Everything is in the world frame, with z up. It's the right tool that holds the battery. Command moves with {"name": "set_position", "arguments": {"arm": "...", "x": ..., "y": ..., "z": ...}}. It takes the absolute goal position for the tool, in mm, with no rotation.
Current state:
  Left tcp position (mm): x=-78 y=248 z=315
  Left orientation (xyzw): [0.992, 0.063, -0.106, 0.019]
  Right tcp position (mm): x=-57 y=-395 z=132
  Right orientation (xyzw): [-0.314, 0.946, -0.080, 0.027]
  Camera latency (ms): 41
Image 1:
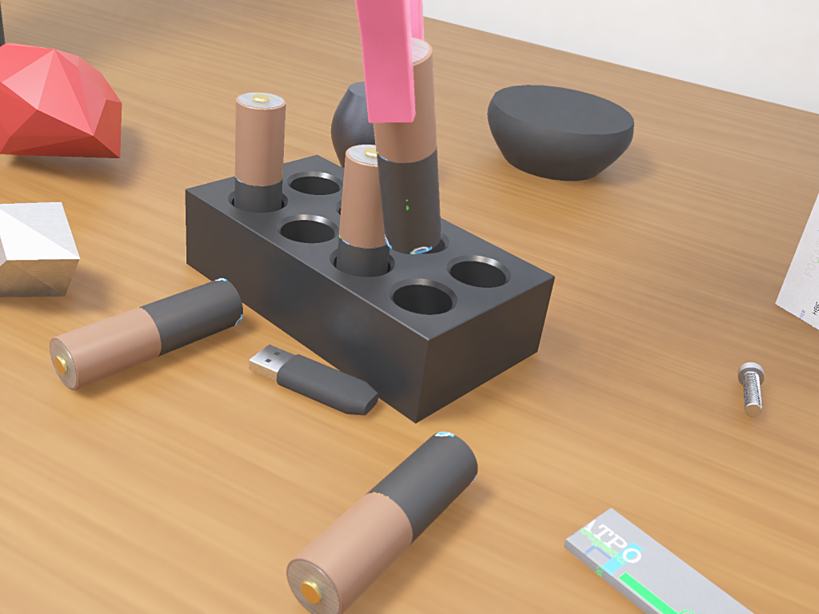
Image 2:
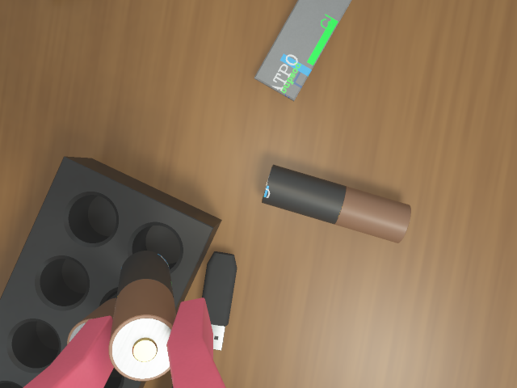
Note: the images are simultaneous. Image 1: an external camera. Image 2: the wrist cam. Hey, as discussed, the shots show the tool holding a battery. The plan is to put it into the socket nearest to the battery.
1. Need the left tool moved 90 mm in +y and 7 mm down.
{"name": "set_position", "arguments": {"arm": "left", "x": -78, "y": 338, "z": 308}}
